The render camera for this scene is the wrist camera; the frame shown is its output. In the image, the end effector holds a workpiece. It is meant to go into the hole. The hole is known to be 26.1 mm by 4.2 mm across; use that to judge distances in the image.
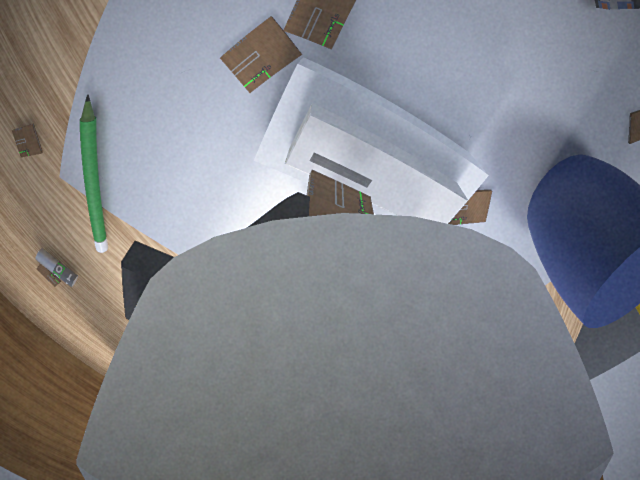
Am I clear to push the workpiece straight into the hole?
Yes. It's lined up and straight, so guide it straight in.
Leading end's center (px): [340, 184]
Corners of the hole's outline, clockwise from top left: [313, 152], [372, 180], [367, 188], [309, 160]
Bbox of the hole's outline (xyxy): [309, 152, 372, 188]
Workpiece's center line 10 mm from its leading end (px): [341, 200]
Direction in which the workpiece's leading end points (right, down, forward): [0.03, -0.64, 0.77]
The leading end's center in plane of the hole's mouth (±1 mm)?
No
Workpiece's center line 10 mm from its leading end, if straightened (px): [341, 199]
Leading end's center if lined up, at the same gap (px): [342, 185]
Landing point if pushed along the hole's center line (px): [340, 170]
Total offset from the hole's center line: 0.6 mm
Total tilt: 0.2 degrees
